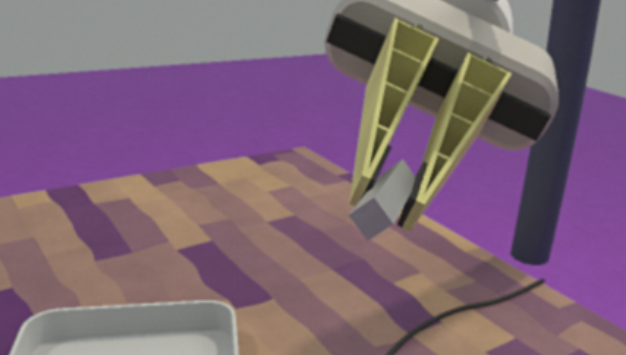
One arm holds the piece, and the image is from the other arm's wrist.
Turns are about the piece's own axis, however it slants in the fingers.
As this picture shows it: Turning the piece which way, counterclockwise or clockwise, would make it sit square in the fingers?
Counterclockwise

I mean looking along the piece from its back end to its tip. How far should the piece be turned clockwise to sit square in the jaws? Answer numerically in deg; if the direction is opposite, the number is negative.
29

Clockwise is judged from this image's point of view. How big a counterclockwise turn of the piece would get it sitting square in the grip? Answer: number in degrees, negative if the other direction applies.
29
